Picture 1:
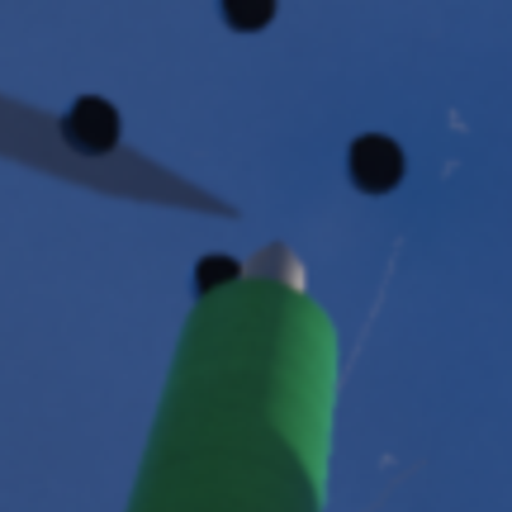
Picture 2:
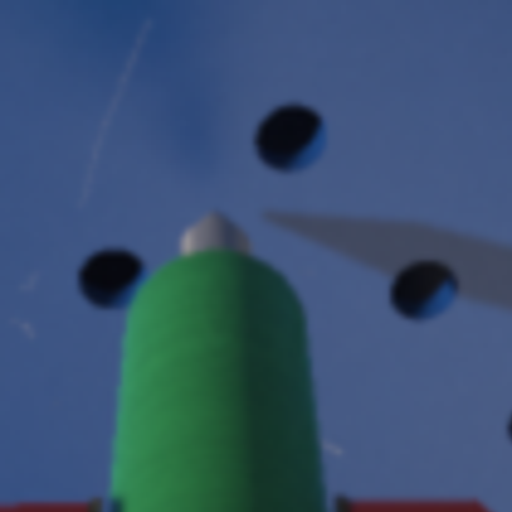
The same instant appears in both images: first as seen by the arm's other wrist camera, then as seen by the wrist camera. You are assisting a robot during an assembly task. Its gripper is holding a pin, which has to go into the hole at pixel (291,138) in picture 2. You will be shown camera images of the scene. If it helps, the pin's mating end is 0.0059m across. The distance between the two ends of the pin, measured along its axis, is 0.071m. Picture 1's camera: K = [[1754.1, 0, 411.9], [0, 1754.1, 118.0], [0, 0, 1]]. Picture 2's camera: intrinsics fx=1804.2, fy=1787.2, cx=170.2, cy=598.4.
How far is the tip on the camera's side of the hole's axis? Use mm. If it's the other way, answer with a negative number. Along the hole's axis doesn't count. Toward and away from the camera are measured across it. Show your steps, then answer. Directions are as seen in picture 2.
Picture 2: tip at (215, 214), hole at (291, 138)
Picture 1: tip at (279, 242), hole at (217, 283)
Let g be the gap along the axis, d the offset away from picture 2's camera, and s the offset to the right in picture 2
s ≈ -8.0 mm
In picture 2 it looks 3.9 mm out along the axis: 0.45 g + 0.89 d + 0.05 s = 3.9
In picture 1 it looks -6.8 mm out along the axis: 0.34 g - 0.56 d + 0.75 s = -6.8
Solving: g = 3.1 mm, d = 3.3 mm
=> -3.3

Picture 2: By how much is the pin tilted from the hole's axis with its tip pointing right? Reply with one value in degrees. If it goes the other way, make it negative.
4

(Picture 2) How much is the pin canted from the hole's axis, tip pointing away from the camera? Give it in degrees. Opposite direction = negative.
8
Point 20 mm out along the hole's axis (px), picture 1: (169, 343)
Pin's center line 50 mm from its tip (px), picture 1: (228, 500)
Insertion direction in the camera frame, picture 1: [0.11, -0.17, 0.98]
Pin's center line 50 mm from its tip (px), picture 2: (218, 495)
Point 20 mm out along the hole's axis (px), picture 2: (328, 250)
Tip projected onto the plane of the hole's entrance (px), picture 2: (211, 198)
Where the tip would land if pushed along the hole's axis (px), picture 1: (285, 235)

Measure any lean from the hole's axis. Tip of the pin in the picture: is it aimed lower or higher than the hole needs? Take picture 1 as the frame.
higher

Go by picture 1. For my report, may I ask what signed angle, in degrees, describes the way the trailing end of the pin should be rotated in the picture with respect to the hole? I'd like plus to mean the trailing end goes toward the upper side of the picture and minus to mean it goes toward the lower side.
+7°

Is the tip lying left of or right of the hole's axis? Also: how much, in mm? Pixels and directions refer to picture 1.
Right, 6.9 mm

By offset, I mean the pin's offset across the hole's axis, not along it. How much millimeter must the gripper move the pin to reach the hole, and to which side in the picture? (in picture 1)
6.9 mm to the left
